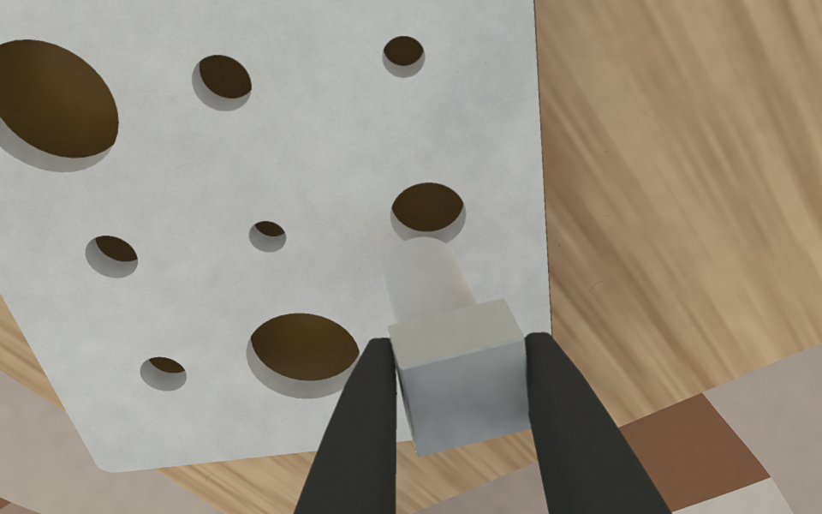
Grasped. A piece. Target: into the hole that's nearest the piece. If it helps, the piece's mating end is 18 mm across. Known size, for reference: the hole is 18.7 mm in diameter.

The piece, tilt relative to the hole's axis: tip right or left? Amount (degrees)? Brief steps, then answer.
Tip at (418, 267)
30 mm back along its center line: (447, 343)
If it were straight, that would be at (421, 351)
The difference has a component of 26.6 px right
At about 4.91 px/mm, that's 26.6 / 4.91 = 5.4 mm
Its back end leans asin(5.4 / 30) = 10° that way, so its tip points left
Answer: 10° left

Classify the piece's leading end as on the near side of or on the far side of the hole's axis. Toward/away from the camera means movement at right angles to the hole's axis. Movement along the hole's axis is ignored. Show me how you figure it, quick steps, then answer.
Tip at (418, 267), hole at (428, 215)
Gap along the axis ≈ 12.1 mm
Pushed straight in, it lands at (417, 239)
Its miss has a component of 22.8 px to the far side
Scale that way ≈ 3.42 px/mm
Offset = 22.8 / 3.42 = 6.7 mm
Answer: Far side

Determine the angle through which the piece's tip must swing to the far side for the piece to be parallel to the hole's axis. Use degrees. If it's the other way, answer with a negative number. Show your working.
Tip at (418, 267)
30 mm back along its center line: (447, 343)
If it were straight, that would be at (421, 351)
The difference has a component of 5.1 px to the near side
At about 3.74 px/mm, that's 5.1 / 3.74 = 1.4 mm
Its back end leans asin(1.4 / 30) = 3° that way, so its tip points to the far side
Answer: -3

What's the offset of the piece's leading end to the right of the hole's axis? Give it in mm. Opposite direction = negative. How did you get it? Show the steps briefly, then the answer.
Tip at (418, 267), hole at (428, 215)
Gap along the axis ≈ 12.1 mm
Pushed straight in, it lands at (417, 239)
Its miss has a component of 12.0 px left
Scale that way ≈ 4.03 px/mm
Offset = 12.0 / 4.03 = 3.0 mm
Answer: -3.0
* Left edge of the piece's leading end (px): (387, 271)
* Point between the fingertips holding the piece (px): (459, 362)
